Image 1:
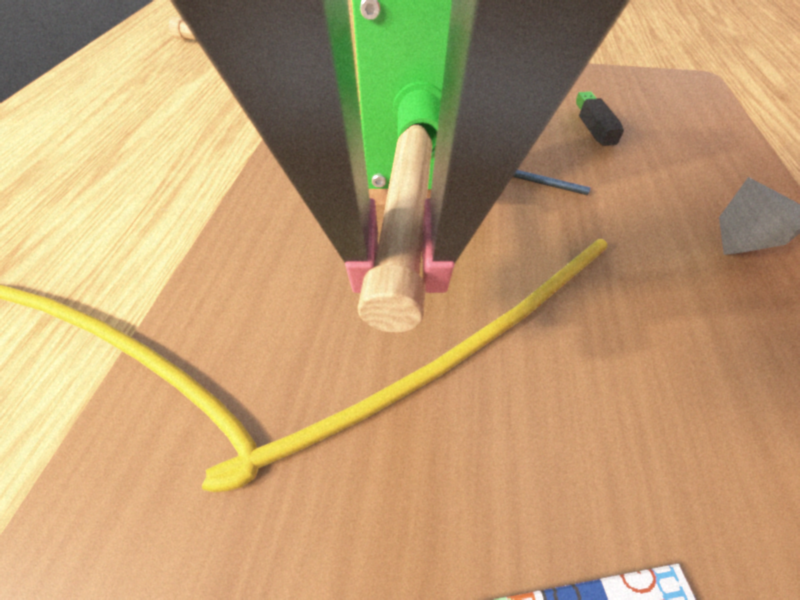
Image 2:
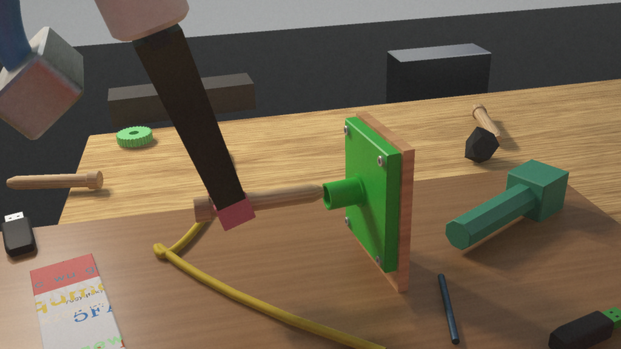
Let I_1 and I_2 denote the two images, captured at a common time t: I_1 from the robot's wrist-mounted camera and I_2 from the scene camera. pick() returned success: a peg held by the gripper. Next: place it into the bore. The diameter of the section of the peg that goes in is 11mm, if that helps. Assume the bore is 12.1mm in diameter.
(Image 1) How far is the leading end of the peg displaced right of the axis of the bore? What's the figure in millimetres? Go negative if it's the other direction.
-1.6
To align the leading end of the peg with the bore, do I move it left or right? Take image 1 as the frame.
Right
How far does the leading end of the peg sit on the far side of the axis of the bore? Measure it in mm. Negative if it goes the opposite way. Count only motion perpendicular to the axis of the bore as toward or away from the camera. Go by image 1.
-3.1
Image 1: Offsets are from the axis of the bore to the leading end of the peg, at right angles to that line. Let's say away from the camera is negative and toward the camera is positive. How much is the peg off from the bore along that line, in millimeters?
+3.1 mm
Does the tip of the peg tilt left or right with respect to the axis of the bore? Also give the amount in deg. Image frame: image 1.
6° right
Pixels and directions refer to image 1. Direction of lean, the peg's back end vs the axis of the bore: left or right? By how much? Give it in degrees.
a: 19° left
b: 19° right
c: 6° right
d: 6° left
d
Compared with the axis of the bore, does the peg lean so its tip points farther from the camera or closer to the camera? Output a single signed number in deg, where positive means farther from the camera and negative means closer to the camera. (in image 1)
1
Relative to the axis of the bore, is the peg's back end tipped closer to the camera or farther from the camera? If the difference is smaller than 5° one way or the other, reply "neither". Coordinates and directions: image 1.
neither
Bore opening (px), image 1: [421, 140]
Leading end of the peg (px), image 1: [416, 134]
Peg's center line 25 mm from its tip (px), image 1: [409, 181]
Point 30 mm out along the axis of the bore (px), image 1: [424, 198]
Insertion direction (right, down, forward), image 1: [0.00, -0.79, 0.61]
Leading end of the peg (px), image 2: [322, 191]
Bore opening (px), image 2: [326, 196]
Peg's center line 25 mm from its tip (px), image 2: [279, 197]
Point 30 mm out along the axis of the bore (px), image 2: [276, 207]
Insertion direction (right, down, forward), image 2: [0.94, -0.18, 0.29]
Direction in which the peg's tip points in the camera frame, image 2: [0.97, -0.13, 0.20]
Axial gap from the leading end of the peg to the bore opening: 1.4 mm
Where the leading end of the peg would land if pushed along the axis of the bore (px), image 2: [325, 190]
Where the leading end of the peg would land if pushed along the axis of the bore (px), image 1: [416, 132]
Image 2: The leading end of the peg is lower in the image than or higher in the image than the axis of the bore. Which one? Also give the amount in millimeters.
3.5 mm higher
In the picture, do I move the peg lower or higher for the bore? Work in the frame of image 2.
Move it lower in the picture.
